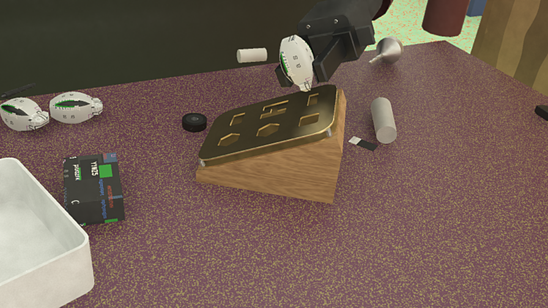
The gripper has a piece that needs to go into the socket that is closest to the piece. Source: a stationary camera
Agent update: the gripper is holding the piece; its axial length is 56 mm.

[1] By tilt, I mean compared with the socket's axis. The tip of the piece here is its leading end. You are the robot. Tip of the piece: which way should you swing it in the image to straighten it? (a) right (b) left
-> b
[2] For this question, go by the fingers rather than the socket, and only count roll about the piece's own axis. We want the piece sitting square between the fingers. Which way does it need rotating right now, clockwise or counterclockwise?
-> It needs rotating clockwise, by 17°.
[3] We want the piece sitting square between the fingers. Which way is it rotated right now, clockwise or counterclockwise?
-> Right now it's rotated counterclockwise, by 17°.
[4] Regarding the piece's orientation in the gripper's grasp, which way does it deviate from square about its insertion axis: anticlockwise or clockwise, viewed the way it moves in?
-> Anticlockwise
